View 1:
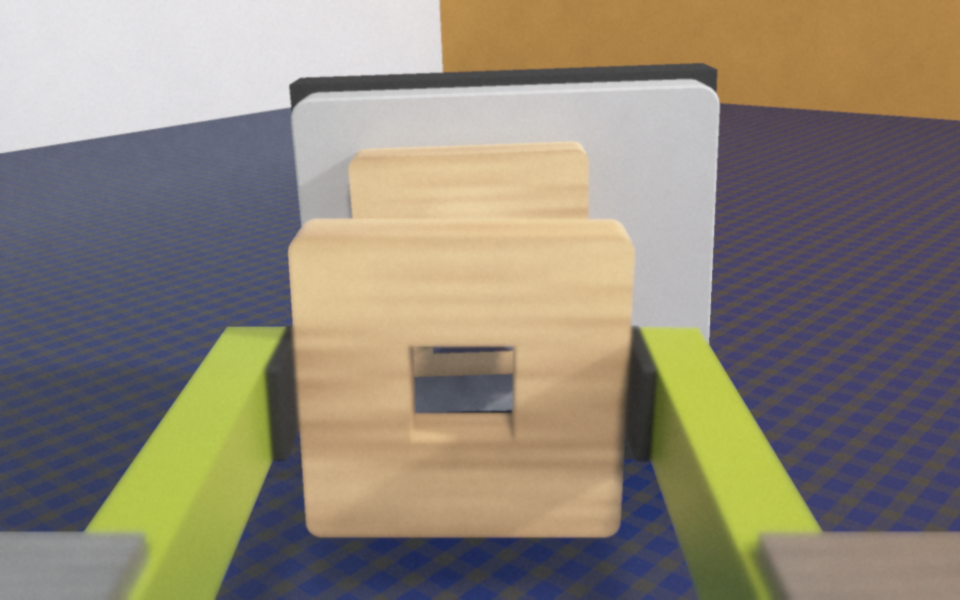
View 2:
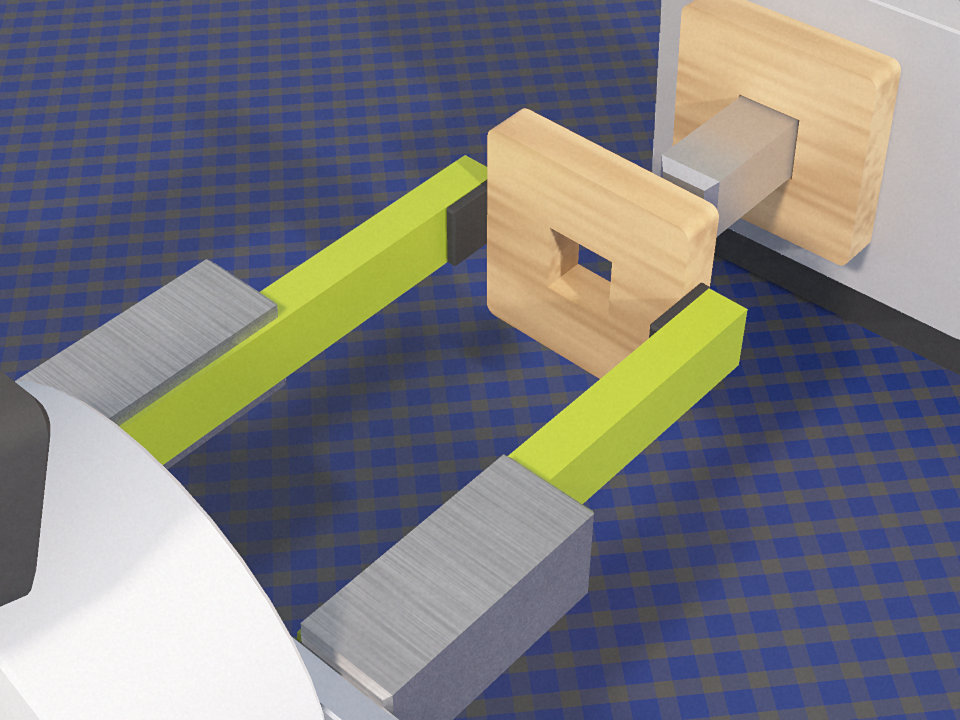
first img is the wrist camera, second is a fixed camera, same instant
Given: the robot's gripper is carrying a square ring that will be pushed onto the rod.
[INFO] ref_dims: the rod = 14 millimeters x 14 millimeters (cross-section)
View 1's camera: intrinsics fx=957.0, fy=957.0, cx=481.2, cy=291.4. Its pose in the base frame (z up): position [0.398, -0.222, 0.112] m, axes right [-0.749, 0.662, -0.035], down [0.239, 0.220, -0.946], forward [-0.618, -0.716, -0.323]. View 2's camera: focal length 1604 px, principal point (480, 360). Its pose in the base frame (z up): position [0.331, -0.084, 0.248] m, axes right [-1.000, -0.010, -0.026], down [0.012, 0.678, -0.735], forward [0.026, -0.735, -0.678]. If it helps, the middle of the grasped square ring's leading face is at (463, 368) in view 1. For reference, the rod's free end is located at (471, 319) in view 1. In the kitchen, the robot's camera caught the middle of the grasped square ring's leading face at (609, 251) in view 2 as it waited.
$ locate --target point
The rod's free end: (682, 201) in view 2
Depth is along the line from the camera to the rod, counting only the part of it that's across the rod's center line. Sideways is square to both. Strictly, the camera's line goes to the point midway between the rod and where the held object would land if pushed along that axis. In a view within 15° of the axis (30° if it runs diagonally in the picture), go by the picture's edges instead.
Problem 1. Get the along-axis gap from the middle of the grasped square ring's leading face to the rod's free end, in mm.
22 mm

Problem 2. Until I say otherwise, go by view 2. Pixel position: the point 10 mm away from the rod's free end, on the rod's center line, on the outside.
(651, 225)

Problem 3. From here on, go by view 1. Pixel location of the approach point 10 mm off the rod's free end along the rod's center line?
(471, 340)

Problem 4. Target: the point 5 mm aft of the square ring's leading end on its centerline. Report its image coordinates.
(463, 382)

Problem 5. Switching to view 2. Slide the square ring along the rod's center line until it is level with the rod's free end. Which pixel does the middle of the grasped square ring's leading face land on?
(678, 198)

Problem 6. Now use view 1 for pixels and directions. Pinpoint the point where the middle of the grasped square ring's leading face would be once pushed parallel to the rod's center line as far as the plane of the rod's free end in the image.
(465, 318)

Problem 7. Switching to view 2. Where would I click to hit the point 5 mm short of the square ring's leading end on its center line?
(593, 264)

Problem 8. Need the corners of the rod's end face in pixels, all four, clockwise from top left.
(663, 171), (704, 190), (700, 231), (660, 211)

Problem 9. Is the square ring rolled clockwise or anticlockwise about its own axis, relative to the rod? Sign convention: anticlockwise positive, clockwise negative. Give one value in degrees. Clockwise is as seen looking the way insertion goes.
-2

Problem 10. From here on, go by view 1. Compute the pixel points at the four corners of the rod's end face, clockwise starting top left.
(440, 292), (499, 290), (501, 345), (443, 347)
